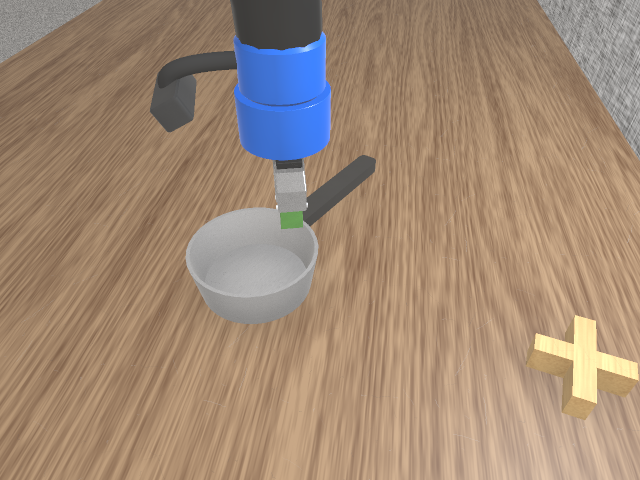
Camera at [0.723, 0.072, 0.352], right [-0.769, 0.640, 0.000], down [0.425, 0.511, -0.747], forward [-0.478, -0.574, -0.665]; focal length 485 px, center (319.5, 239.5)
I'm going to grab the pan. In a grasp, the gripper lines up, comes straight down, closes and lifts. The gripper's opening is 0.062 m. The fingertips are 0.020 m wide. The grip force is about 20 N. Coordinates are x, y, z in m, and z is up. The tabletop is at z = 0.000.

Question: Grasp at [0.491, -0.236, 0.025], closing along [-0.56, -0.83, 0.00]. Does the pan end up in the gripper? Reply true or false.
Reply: false
